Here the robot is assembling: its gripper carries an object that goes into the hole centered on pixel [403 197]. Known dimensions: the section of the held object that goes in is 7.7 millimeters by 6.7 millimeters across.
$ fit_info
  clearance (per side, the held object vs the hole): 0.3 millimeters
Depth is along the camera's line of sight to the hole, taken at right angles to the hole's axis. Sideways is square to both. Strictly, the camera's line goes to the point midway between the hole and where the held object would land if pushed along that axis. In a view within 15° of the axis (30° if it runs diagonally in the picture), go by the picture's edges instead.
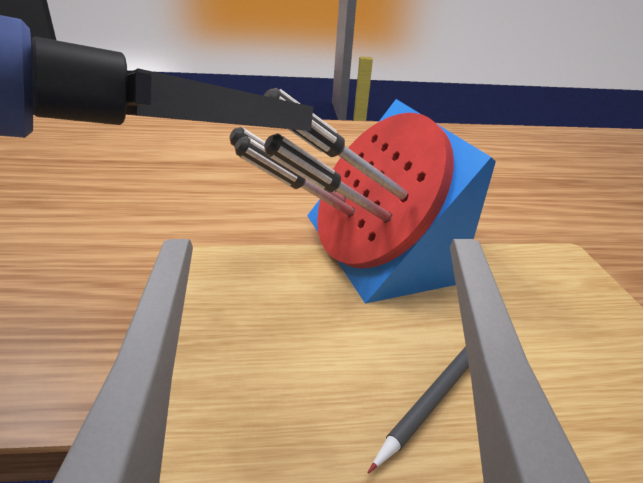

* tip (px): (403, 195)
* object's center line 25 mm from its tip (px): (380, 178)
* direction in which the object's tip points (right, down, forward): [0.74, 0.40, 0.54]
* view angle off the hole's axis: 48.8°
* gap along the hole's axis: 1.0 cm
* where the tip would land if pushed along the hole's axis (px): (412, 201)
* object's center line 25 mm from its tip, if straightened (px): (381, 179)
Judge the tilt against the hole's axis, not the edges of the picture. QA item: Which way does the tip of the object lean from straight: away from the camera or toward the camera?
The tip leans 2.7° toward the camera.
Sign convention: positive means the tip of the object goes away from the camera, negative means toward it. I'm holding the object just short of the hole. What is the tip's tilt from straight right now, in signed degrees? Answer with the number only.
-2.7
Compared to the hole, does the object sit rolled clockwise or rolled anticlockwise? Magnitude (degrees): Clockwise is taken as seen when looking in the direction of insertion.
Hard to tell from this view: somewhere between 10.0° clockwise and 25.0° anticlockwise. A closer look or another angle would help.
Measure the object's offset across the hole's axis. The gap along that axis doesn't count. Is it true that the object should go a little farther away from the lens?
Yes
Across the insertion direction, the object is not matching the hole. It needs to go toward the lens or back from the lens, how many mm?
Back from the lens, 10 mm.
